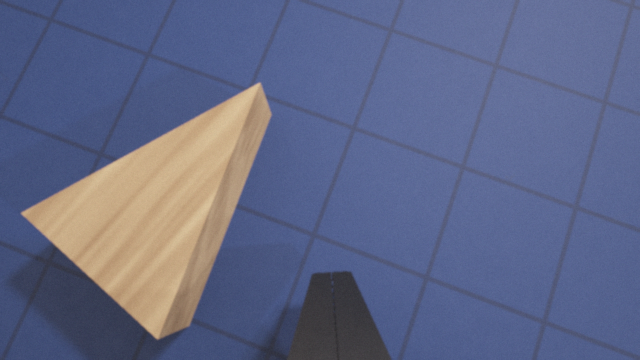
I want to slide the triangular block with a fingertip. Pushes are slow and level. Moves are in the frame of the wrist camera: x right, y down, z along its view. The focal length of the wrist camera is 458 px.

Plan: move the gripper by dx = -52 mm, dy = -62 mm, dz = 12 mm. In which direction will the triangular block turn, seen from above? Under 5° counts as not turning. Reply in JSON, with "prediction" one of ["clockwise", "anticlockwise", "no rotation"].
{"prediction": "anticlockwise"}

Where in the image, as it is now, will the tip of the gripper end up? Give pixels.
(175, 82)

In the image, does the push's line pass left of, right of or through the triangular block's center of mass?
Right of it

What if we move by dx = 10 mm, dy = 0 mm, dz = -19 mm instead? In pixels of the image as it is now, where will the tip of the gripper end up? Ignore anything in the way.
(371, 289)
